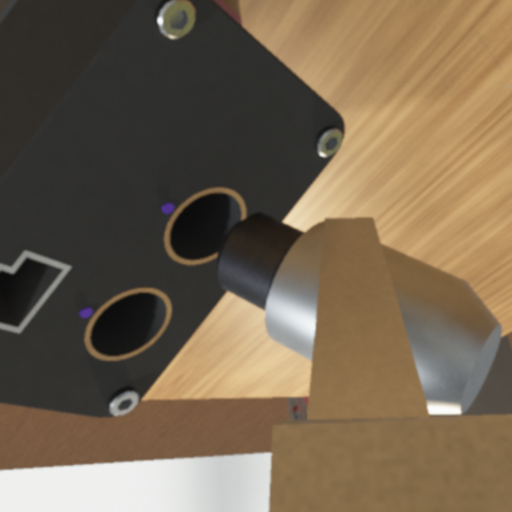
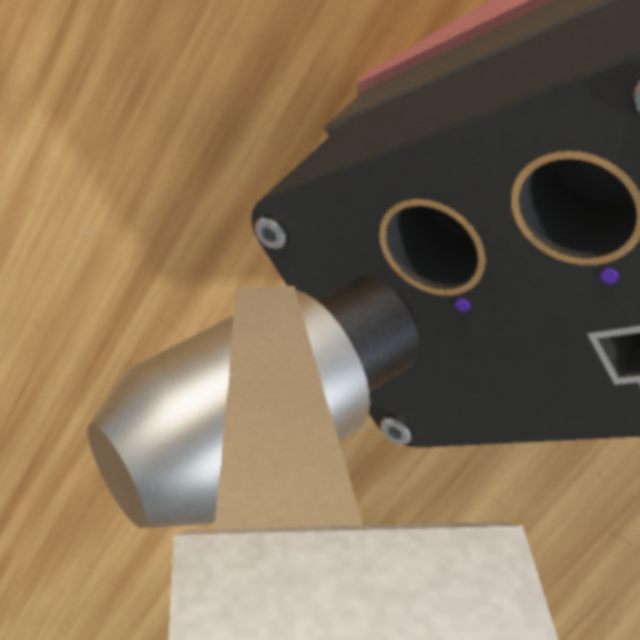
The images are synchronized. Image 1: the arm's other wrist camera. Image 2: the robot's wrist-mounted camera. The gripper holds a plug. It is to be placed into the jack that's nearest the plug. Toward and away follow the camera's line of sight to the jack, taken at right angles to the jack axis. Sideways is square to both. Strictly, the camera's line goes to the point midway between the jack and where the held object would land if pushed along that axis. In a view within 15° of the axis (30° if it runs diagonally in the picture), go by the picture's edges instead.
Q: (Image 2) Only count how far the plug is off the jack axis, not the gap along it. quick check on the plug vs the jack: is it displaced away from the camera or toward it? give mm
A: away from the camera, 3.7 mm
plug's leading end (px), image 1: (236, 247)
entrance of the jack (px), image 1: (206, 226)
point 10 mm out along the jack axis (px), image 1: (234, 258)
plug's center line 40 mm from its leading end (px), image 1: (455, 355)
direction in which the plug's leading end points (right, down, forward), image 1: [-0.83, -0.35, 0.43]
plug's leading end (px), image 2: (392, 316)
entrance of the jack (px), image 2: (430, 248)
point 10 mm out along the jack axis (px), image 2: (400, 287)
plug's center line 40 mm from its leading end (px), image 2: (145, 458)
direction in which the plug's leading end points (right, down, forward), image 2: [0.80, -0.38, 0.46]
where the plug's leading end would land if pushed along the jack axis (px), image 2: (428, 270)
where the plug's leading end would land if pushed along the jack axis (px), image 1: (202, 210)

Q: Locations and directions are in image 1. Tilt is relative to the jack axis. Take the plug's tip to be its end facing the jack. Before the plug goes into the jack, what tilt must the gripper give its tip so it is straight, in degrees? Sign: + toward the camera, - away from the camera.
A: -9°

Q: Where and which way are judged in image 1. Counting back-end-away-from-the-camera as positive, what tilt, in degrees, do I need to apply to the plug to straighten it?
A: -9 degrees
